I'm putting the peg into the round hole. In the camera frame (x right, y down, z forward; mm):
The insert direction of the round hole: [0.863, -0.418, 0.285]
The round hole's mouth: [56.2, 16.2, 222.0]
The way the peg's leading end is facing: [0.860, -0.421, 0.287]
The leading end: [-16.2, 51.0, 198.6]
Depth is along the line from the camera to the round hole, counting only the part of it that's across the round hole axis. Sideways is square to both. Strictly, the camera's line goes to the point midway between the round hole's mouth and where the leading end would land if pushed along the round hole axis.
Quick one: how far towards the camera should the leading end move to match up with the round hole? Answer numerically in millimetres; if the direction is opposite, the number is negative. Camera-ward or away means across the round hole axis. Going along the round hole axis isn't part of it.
0.4
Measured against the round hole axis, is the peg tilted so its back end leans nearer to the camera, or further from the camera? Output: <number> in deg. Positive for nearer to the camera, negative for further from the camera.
0
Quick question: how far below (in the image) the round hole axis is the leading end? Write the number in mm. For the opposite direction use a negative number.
-0.4
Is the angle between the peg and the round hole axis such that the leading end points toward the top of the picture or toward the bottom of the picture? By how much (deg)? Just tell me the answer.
0°
